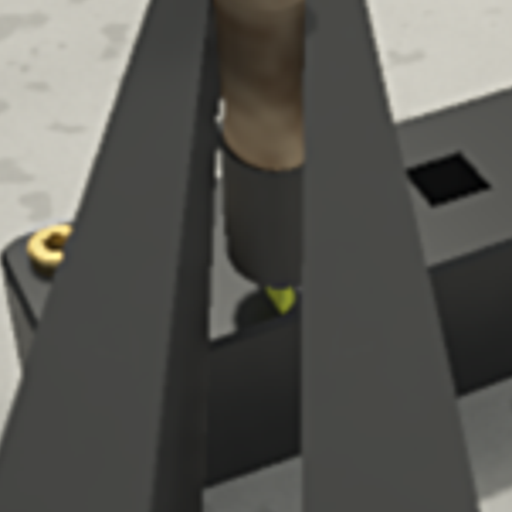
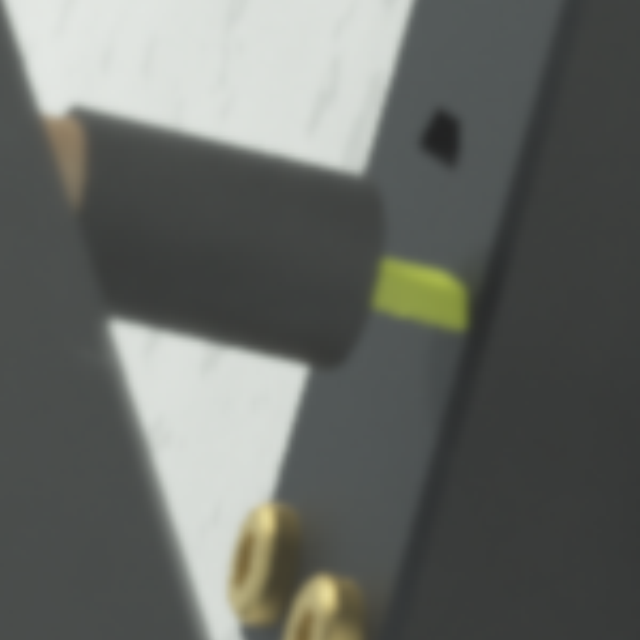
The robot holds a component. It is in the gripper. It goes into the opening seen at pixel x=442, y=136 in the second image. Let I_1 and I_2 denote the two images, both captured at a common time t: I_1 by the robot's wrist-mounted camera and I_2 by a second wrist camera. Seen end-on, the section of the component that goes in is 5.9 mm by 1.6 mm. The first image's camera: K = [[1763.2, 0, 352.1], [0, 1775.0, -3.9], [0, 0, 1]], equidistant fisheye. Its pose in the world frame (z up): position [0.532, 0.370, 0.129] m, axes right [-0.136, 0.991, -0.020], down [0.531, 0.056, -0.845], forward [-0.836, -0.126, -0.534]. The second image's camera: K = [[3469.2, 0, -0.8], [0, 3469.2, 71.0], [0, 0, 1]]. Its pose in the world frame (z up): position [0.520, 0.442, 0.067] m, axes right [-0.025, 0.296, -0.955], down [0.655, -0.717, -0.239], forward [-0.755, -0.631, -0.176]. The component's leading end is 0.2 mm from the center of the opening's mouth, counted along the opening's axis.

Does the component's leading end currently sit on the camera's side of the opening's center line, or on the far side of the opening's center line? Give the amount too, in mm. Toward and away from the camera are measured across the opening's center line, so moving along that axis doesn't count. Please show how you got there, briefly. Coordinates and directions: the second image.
The second image: tip at (450, 298), opening at (442, 136)
The first image: tip at (277, 292), opening at (301, 226)
Let g be the gap along the axis, d the offset away from the second image's camera, and s the offset downward in the second image
s ≈ 7.0 mm
In the second image it looks -2.1 mm out along the axis: 0.95 g + 0.3 d - 0.01 s = -2.1
In the first image it looks -2.5 mm across the axis (right is positive): -0.49 d - 0.87 s = -2.5
Solving: g = 0.2 mm, d = -7.3 mm
Answer: Camera's side, 7.3 mm
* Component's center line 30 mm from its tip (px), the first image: (261, 21)
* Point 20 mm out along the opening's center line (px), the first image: (293, 55)
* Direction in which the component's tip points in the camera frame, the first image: [0.02, 0.85, 0.53]
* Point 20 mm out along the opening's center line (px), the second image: (29, 32)
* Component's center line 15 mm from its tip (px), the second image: (127, 220)
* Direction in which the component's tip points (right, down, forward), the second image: [0.96, 0.24, 0.18]
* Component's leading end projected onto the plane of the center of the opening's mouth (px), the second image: (453, 299)
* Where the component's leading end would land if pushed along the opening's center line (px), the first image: (277, 293)
